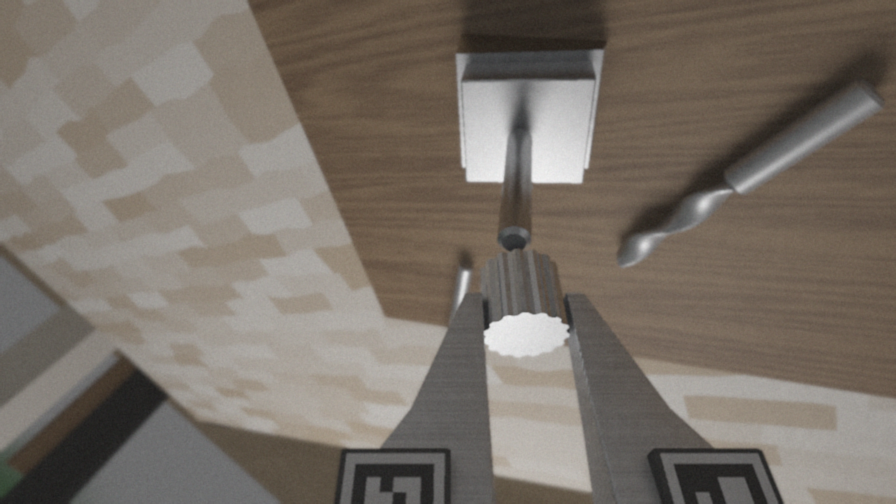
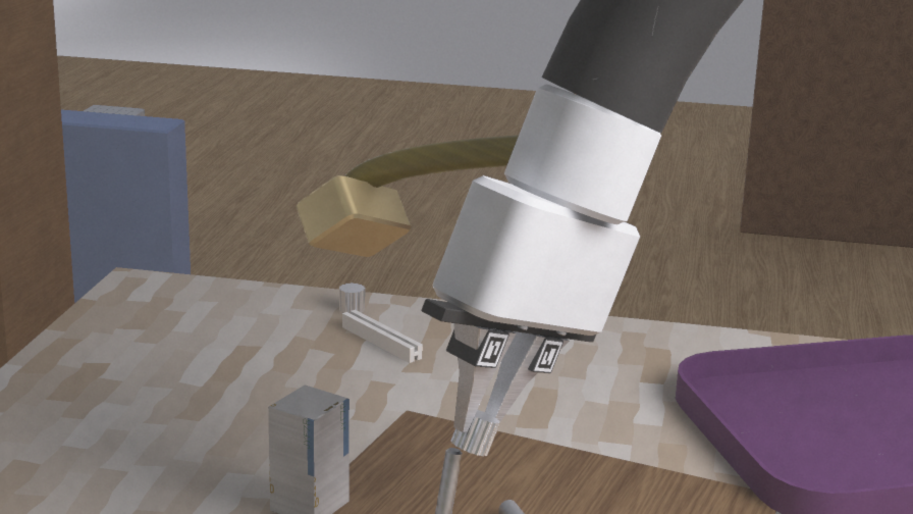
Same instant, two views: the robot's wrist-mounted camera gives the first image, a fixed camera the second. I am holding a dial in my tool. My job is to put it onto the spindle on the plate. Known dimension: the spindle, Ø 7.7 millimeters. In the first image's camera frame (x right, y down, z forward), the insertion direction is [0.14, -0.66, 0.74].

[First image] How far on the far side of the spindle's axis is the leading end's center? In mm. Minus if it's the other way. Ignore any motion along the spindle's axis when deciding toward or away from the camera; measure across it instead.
6.8
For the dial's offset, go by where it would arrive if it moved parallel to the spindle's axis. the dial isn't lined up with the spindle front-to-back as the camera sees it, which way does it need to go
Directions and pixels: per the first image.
forward, toward the camera
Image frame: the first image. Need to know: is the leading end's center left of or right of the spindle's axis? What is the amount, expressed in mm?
right, 1.2 mm
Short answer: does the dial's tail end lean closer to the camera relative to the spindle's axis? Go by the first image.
no
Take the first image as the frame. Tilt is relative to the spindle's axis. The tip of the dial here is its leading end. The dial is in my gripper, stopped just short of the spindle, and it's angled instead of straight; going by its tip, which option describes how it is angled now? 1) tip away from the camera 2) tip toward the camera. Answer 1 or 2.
2
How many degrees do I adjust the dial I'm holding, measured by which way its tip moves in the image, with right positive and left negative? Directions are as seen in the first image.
7.4°
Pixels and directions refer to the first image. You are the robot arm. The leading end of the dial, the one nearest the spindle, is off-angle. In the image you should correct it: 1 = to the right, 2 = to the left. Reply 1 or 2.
1
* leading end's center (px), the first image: (518, 273)
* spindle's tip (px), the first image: (514, 243)
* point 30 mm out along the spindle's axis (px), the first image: (508, 352)
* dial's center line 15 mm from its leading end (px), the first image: (525, 331)
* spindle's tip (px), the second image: (454, 449)
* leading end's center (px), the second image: (469, 447)
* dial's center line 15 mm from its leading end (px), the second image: (481, 417)
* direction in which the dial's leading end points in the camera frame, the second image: [-0.36, 0.93, 0.11]
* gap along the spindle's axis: 2.7 mm
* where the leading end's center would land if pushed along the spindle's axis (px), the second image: (468, 453)
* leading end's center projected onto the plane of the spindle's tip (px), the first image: (518, 265)
